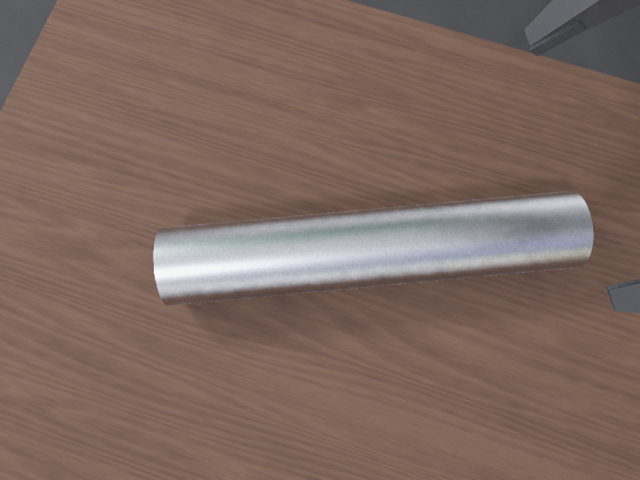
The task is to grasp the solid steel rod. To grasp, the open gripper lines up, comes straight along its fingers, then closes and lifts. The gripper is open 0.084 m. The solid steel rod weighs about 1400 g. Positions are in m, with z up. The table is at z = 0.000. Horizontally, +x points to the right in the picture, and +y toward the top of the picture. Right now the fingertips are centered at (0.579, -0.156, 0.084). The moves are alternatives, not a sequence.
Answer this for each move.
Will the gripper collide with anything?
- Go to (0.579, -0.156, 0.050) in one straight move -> No.
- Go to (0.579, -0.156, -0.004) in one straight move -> Yes.
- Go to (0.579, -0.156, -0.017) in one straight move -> Yes.
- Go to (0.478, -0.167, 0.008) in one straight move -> Yes.
